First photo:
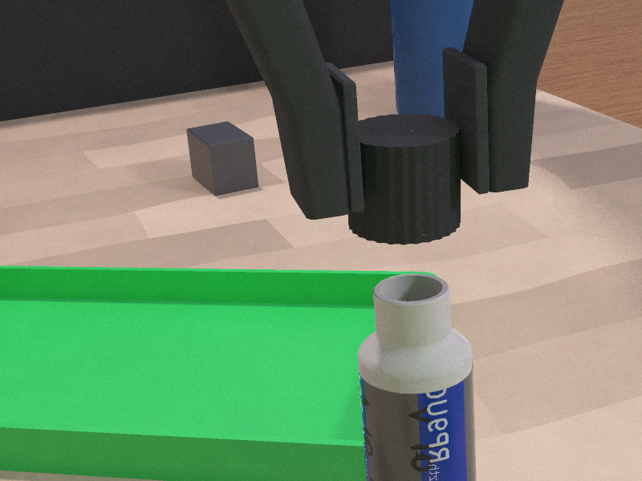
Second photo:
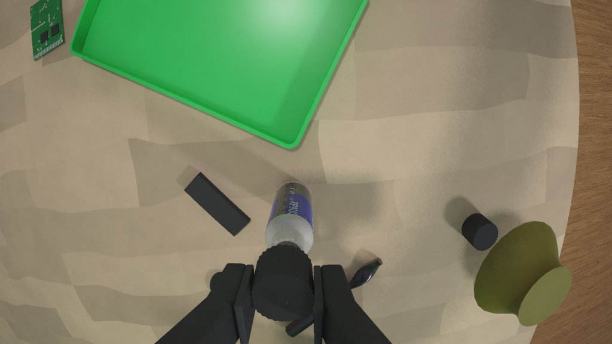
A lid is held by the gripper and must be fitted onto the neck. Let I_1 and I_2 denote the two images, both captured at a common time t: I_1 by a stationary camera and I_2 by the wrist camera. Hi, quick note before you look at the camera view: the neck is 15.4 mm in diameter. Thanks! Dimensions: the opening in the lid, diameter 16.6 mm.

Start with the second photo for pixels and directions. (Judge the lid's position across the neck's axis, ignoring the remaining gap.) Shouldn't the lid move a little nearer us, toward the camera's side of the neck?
No
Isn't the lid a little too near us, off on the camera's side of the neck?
Yes
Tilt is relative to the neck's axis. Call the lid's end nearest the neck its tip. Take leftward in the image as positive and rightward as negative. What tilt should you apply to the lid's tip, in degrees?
-1.5°
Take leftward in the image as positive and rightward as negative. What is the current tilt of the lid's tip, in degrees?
1.5°
